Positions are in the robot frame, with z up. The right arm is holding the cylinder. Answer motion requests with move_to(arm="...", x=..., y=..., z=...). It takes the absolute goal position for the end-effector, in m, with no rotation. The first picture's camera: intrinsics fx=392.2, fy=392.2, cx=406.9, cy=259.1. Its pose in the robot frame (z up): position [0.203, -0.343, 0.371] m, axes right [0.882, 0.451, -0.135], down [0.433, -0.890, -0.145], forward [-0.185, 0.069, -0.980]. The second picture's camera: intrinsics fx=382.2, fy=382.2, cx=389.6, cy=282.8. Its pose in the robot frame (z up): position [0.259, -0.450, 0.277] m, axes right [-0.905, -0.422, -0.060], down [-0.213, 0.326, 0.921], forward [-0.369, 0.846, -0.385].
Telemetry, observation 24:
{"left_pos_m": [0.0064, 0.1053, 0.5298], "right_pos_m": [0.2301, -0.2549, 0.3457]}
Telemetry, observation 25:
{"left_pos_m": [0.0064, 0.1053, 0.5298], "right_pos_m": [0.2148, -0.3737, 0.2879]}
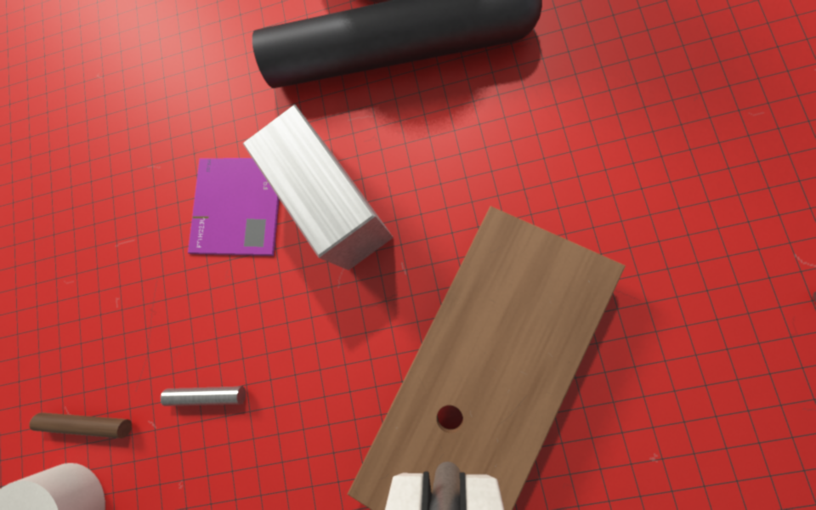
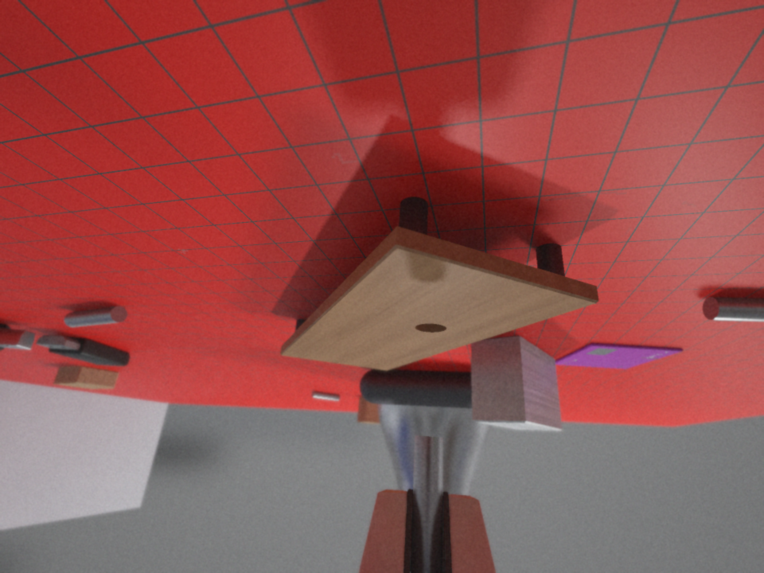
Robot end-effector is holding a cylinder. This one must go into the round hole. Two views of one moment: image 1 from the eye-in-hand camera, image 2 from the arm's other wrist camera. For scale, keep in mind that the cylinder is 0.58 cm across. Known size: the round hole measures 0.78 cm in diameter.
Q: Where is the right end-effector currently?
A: [0.2148, -0.3737, 0.2879]

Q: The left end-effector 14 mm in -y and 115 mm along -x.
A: move_to(arm="left", x=-0.1086, y=0.0913, z=0.5298)

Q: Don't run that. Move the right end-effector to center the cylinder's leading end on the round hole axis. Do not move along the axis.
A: move_to(arm="right", x=0.2118, y=-0.3684, z=0.2879)
